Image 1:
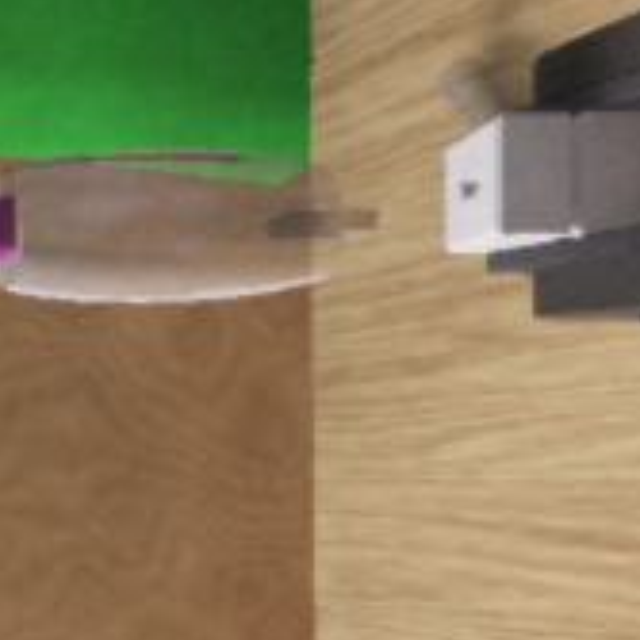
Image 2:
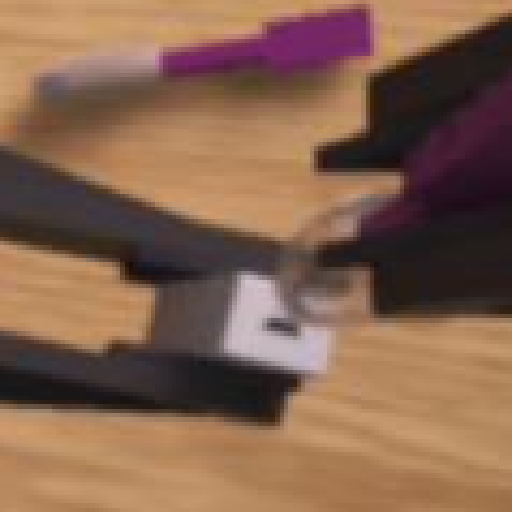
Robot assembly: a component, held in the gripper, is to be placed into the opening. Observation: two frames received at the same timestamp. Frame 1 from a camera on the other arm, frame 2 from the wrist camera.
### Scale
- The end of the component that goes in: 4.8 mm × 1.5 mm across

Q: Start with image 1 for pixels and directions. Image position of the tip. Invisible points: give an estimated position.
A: [365, 224]

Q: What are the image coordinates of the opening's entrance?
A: [469, 187]

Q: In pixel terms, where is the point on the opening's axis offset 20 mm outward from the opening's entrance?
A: [222, 192]

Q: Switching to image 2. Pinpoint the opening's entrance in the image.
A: [282, 326]

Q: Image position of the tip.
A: [311, 291]

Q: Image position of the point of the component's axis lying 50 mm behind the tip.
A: [474, 194]

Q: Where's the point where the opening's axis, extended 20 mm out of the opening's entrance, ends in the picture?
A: [381, 322]

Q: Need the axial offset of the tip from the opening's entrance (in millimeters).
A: 9.0 mm

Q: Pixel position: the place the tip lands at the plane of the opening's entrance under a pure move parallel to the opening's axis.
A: [271, 294]

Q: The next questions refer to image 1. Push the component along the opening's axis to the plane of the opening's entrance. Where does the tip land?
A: [479, 222]

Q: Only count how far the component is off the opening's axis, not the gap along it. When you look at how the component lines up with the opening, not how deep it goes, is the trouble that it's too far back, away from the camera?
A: No

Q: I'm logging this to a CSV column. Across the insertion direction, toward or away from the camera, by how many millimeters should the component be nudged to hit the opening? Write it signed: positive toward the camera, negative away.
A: -2.7

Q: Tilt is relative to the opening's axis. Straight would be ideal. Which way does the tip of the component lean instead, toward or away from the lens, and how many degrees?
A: Away from the lens, 16.9°

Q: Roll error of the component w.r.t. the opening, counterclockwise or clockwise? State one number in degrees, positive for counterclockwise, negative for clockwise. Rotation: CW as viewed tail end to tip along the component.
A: 3.0

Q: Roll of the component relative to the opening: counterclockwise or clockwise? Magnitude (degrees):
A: counterclockwise, 3.0 degrees

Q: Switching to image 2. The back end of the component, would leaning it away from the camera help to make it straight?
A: Yes
